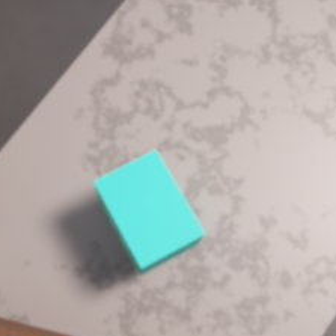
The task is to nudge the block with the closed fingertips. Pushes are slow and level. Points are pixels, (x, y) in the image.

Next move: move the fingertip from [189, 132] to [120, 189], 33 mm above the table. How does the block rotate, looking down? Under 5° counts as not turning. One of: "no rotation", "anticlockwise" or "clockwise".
anticlockwise
